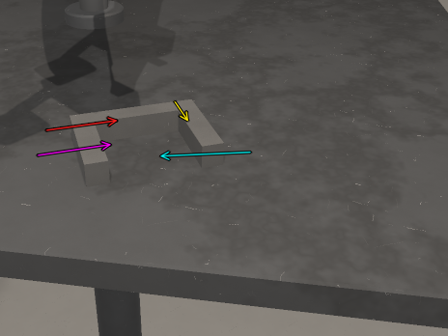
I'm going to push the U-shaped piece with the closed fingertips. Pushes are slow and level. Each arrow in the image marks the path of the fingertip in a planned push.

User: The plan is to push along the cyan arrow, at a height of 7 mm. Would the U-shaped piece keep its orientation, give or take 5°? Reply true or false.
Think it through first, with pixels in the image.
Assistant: The push goes from [250, 152] to [161, 156].
In the image, it goes mostly left.
The center of mass is at [140, 133]. Projected to the push's height, it's at [141, 137].
The push's line passes below the center of mass.
Pushing left, below the center of mass, turns it clockwise.
Answer: false
